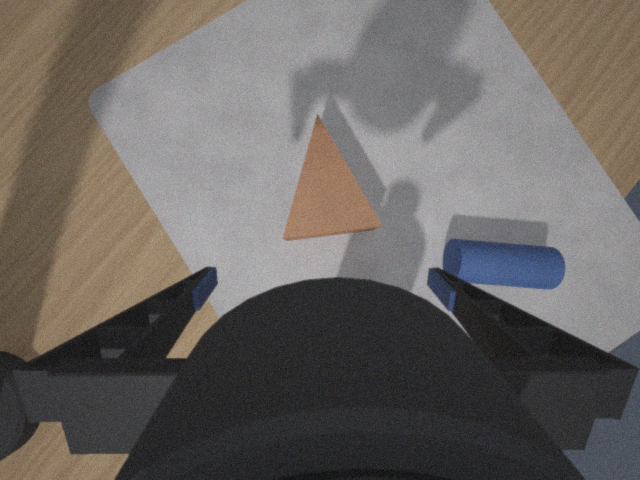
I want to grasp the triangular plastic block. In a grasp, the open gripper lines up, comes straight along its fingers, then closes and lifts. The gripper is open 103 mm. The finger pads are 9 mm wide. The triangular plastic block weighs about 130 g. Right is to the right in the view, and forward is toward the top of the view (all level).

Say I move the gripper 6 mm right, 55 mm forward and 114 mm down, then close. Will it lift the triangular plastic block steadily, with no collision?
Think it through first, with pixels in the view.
Open fingertips: [266, 202] and [384, 203]
Their height above the table: 9 mm
Way in: clear.
The fingers overlap it by 35 mm from their tips.
Width at the pads: 65 mm
Once gripped, the pads press on it about 25° from head-on.
Weight: about 130 g
Center of mass: [326, 197]
The pads can hold that.
Answer: Yes
